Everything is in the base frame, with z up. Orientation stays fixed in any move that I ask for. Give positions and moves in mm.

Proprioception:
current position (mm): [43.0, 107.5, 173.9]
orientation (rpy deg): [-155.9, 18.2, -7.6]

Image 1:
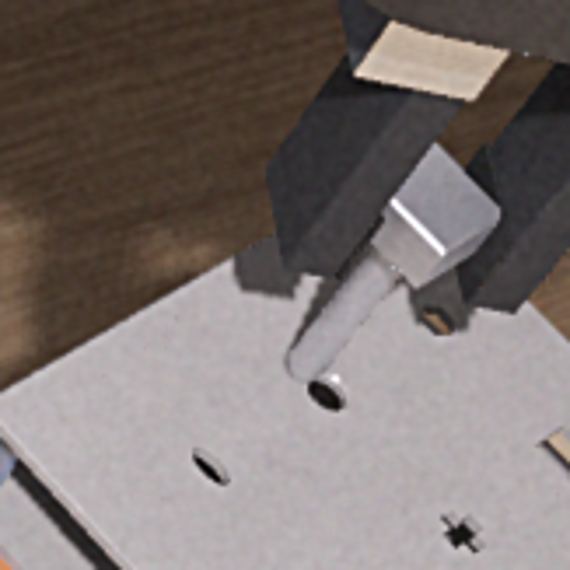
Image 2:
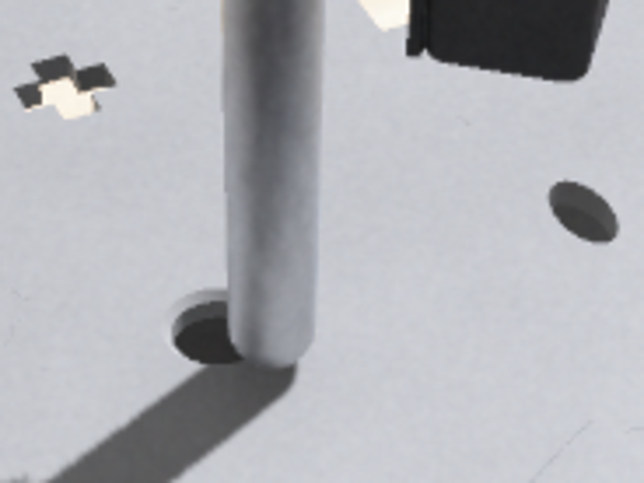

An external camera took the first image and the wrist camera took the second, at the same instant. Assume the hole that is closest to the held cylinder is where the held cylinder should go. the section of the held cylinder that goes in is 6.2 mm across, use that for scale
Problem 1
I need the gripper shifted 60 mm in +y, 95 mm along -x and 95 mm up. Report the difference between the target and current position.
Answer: [-95.0, 60.0, 95.0]

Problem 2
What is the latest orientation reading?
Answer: [-155.9, 18.2, -7.6]
